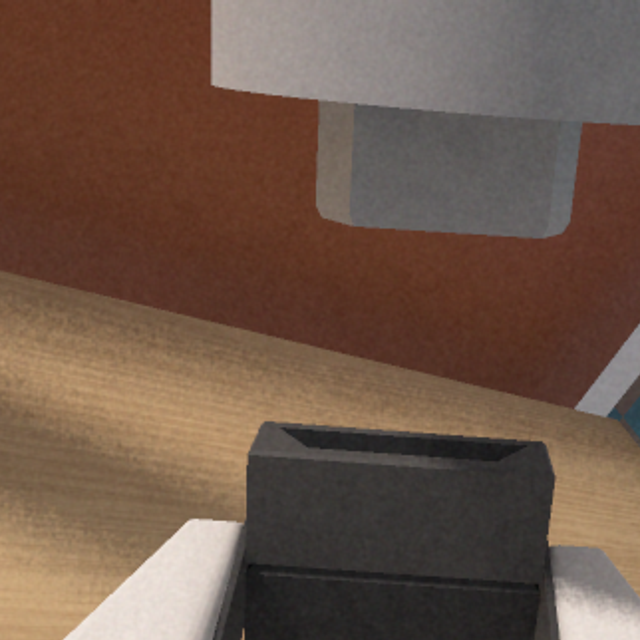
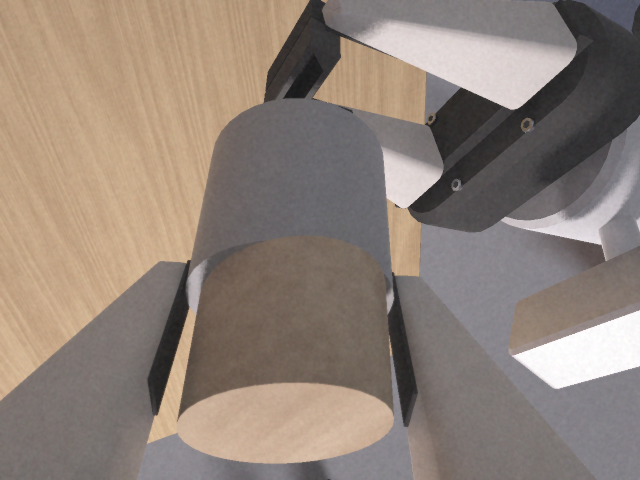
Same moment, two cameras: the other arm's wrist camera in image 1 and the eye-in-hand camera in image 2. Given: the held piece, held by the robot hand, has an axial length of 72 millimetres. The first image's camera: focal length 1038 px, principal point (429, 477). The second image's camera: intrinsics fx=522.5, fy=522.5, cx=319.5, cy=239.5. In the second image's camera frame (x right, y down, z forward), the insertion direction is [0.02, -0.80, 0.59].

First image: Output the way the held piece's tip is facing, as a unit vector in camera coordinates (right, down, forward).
[-0.08, 0.93, 0.37]
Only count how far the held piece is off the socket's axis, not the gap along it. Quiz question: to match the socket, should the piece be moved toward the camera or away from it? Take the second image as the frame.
Away from it
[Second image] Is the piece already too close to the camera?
Yes
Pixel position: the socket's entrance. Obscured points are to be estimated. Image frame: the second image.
(298, 90)
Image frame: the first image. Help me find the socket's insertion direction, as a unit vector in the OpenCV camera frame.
[-0.08, 0.93, 0.37]
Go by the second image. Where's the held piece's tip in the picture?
(299, 137)
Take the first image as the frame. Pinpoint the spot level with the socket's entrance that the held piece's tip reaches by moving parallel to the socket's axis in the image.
(428, 447)
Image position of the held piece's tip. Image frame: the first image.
(446, 228)
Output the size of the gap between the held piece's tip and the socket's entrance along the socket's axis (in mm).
21 mm
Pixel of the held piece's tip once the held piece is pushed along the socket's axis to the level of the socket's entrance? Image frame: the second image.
(303, 84)
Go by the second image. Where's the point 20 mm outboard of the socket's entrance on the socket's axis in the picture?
(295, 140)
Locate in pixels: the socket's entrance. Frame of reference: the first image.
(403, 445)
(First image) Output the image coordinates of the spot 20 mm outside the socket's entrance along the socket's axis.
(418, 241)
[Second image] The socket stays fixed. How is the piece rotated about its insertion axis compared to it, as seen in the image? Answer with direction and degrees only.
counterclockwise 5 degrees
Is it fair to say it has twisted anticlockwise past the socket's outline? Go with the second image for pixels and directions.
Yes
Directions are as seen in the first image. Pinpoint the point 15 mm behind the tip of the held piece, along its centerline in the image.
(460, 52)
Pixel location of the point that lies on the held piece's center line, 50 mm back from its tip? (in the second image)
(288, 314)
